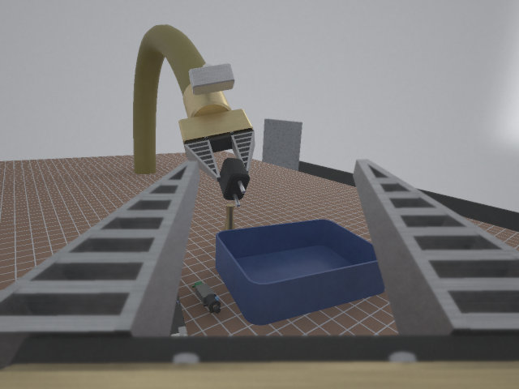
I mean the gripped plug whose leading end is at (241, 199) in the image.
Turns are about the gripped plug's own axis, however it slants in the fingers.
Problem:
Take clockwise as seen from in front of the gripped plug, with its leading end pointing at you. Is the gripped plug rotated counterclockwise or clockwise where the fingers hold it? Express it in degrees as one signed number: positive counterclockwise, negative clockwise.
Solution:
-22.5
